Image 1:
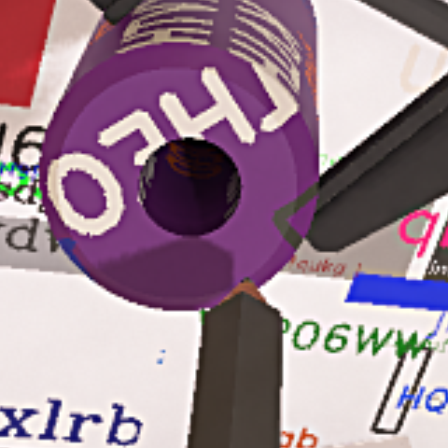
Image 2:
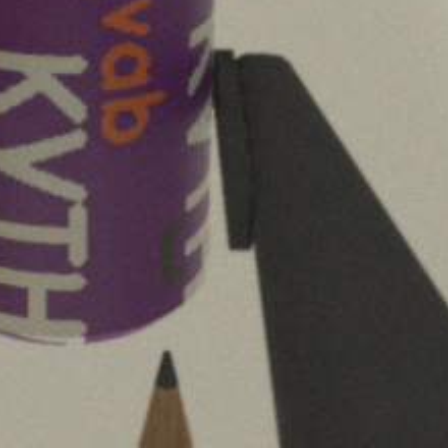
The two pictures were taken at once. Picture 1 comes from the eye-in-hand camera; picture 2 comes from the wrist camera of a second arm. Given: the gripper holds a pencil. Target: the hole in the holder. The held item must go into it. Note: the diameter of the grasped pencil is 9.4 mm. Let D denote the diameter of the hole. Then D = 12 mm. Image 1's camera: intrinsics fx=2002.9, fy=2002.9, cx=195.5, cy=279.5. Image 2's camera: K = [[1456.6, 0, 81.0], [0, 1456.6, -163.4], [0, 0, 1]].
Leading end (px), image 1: (247, 281)
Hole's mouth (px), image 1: (189, 187)
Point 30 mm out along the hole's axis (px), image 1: (172, 273)
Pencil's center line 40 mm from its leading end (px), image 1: (236, 426)
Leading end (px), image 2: (166, 352)
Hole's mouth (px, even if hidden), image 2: (75, 280)
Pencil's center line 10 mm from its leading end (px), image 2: (166, 427)
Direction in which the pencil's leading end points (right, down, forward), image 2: [-0.01, -0.97, -0.24]
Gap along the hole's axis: 0.0093 m
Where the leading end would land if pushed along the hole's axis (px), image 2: (168, 281)
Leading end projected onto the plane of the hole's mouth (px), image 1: (249, 255)
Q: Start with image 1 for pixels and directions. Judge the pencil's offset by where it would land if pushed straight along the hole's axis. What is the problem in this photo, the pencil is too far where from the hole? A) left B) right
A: B
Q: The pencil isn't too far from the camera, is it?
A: Yes, it is.
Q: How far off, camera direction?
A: 7.1 mm too far from the camera.
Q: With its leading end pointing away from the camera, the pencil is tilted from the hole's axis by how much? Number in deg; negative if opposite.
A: -0.3
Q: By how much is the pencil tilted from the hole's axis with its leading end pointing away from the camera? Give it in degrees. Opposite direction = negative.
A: -0.3
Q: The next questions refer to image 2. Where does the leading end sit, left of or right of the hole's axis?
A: Right
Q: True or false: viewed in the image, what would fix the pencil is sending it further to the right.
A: False
